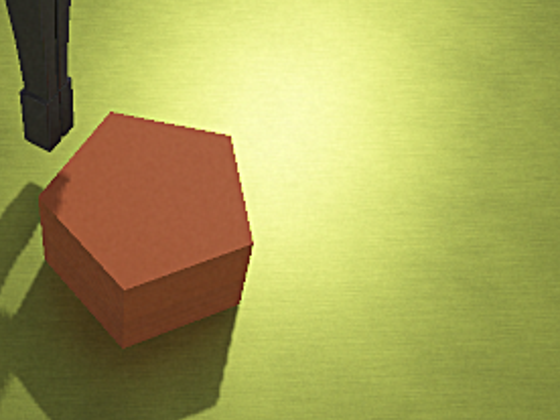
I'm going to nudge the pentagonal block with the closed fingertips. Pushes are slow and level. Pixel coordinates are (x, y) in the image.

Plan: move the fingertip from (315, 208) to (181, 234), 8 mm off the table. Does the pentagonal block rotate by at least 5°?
No
